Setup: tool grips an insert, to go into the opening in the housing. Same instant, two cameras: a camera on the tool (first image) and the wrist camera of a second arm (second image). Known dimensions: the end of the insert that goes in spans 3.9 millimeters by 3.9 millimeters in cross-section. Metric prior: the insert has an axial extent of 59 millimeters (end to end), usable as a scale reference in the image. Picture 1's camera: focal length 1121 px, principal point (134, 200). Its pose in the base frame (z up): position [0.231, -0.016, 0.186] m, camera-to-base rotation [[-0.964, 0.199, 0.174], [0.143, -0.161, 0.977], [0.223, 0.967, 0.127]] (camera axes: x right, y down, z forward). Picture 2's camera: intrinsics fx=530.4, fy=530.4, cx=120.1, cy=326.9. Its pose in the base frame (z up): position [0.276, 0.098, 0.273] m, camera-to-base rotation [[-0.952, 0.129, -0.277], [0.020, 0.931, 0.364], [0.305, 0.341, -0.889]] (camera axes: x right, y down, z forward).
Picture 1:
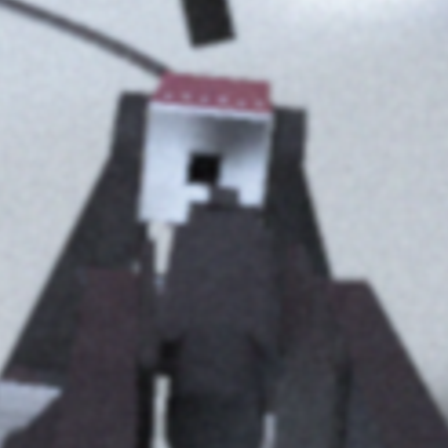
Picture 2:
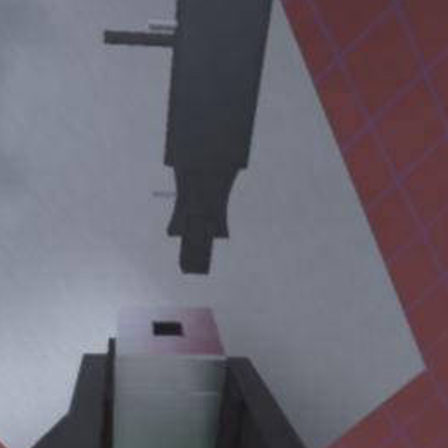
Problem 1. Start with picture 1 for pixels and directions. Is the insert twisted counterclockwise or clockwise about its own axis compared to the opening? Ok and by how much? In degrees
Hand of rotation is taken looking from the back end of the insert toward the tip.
Can't tell exactly from this view: probably between 8° clockwise and 22° counterclockwise. I'd look again from closer, or from another side.
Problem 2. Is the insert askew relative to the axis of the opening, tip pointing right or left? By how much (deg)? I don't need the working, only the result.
1° left
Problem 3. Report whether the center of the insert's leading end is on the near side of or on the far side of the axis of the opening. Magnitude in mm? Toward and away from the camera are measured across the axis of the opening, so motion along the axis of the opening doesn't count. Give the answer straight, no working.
0.7 mm to the far side
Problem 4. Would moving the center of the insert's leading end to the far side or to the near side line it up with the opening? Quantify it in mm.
0.7 mm to the near side
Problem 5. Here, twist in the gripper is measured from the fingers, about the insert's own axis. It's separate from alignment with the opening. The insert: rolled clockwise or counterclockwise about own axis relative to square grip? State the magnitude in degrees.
Hard to tell from this view: probably between 6° clockwise and 25° counterclockwise. A closer look or another angle would help.
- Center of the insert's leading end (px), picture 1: (223, 201)
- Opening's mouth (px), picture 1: (204, 169)
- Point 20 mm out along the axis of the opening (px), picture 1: (194, 216)
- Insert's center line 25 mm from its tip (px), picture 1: (220, 270)
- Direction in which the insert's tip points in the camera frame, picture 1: [0.09, -0.28, 0.96]
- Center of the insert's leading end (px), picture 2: (193, 269)
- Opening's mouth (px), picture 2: (167, 328)
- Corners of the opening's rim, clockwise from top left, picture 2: (152, 321), (180, 322), (183, 336), (154, 335)
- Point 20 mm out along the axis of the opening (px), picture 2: (176, 200)
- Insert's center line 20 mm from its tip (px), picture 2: (210, 121)
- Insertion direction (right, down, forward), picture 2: [-0.02, 0.88, 0.48]
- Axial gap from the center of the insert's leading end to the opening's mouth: 10.3 mm
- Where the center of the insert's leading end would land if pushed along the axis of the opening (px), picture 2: (187, 331)
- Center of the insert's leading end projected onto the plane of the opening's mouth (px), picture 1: (226, 178)
